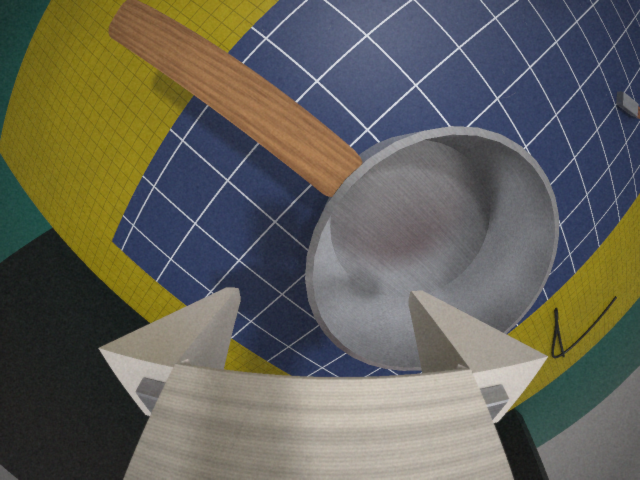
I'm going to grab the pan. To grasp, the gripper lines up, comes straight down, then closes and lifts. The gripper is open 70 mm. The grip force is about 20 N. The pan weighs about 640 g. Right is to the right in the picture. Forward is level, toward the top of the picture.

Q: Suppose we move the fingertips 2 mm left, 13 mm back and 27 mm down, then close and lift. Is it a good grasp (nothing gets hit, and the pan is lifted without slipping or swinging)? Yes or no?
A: No
